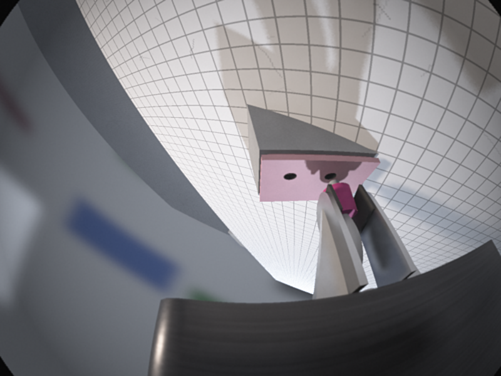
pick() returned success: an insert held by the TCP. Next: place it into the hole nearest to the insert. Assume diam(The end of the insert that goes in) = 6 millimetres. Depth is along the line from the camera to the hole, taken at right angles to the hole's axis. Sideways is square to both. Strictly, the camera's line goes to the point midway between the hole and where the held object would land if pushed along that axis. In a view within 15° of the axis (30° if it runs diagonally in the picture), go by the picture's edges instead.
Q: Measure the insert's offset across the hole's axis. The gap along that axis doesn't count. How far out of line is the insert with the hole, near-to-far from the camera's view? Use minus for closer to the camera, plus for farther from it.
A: +7.0 mm
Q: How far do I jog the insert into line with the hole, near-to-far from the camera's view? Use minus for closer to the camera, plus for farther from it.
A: -7.0 mm
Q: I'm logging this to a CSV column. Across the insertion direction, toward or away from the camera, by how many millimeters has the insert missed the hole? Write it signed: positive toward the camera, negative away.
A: -7.0
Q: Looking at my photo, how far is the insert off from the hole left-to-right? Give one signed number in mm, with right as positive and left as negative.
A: +1.0 mm
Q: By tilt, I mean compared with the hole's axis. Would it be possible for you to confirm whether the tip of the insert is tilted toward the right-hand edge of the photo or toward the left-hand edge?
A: It is tilted toward the left-hand edge.
